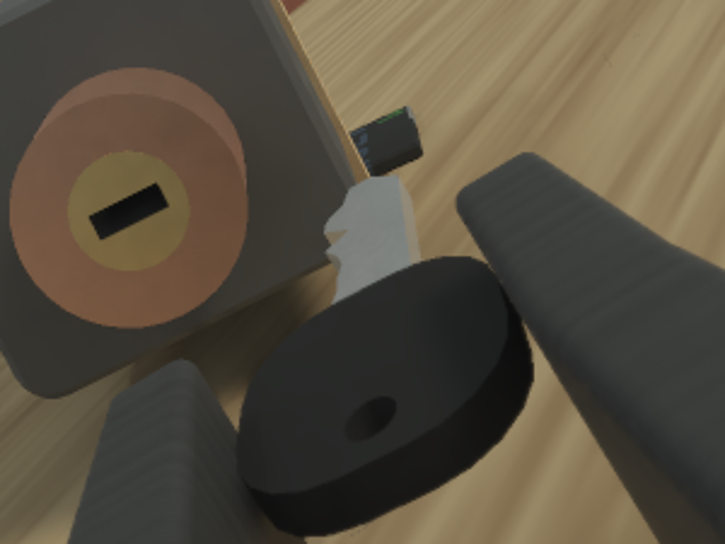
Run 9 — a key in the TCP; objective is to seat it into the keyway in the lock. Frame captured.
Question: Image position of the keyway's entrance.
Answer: [128, 211]
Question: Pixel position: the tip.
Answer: [366, 193]
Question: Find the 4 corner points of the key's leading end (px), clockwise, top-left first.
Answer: [349, 188], [370, 177], [383, 197], [362, 209]
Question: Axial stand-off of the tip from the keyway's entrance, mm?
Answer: 18.9 mm
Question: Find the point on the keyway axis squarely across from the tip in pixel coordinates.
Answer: [113, 275]
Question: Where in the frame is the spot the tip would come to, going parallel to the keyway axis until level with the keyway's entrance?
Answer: [345, 141]
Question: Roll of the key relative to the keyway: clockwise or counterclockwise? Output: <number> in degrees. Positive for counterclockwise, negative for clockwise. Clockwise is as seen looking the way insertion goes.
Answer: 4
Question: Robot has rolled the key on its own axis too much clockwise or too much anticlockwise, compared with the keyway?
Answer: anticlockwise
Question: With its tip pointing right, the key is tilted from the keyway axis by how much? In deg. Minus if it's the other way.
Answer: 6
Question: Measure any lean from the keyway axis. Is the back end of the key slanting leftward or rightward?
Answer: It slants leftward.
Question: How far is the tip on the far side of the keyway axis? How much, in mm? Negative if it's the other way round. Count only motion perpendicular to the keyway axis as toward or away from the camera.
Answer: -7.0
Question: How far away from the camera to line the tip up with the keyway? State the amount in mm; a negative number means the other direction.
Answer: 7.0
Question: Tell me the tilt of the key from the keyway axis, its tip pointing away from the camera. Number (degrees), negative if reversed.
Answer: -5
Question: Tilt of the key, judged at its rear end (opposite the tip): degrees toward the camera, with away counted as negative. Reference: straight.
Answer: -5°
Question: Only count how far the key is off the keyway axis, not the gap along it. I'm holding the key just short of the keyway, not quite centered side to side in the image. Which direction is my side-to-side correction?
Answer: Leftward.
